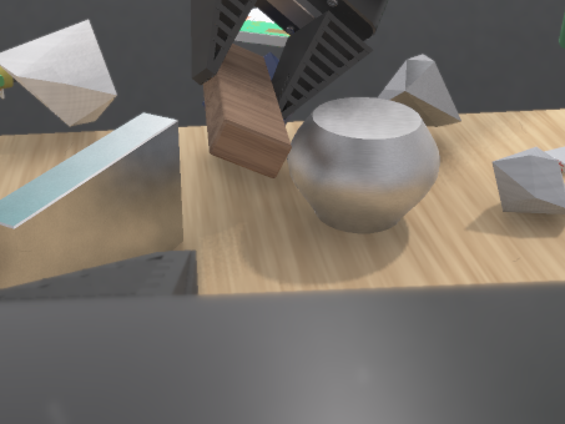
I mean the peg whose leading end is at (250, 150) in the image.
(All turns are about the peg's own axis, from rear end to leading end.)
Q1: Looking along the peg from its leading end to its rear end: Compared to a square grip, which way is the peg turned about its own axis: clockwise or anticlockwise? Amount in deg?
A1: 15.2° anticlockwise

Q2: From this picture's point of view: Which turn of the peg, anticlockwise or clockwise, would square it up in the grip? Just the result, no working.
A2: Clockwise
